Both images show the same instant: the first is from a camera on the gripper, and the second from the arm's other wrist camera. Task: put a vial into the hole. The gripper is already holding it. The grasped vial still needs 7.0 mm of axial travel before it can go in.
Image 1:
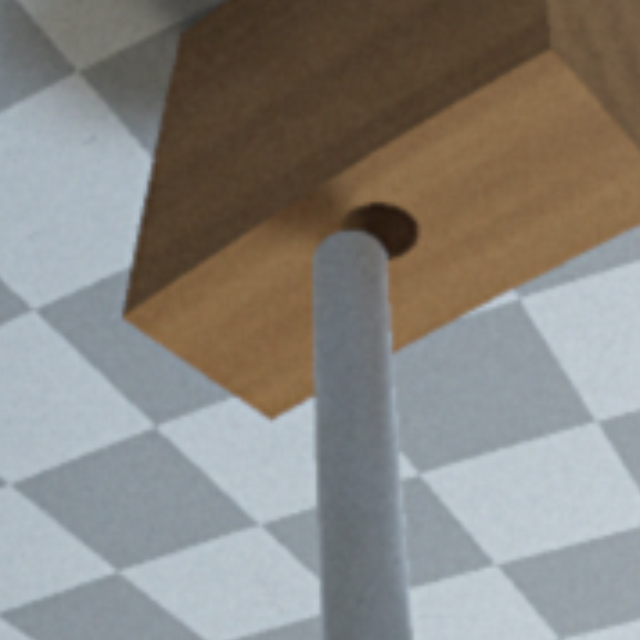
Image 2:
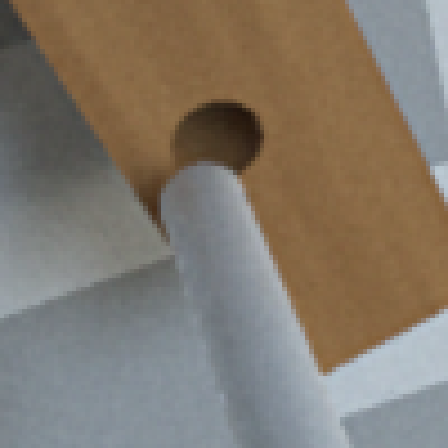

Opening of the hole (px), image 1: [378, 232]
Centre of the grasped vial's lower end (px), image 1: [349, 255]
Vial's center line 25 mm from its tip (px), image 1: [354, 400]
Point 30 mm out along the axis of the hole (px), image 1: [372, 406]
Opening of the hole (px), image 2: [217, 141]
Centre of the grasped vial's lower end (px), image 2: [200, 198]
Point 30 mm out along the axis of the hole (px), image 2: [276, 287]
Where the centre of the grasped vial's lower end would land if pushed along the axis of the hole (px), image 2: [189, 166]
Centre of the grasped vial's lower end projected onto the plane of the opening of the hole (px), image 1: [351, 218]
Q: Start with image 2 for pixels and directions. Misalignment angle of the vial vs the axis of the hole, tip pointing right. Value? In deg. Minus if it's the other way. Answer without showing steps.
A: 0
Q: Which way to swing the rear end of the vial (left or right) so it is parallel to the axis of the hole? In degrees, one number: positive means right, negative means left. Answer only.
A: 0
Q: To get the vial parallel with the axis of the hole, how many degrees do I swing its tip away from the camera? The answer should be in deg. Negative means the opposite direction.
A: -4
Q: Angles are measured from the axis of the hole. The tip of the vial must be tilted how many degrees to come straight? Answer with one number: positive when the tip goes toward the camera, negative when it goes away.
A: +4°
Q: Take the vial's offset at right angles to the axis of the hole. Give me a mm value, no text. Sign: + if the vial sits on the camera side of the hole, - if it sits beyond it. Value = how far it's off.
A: -1.7
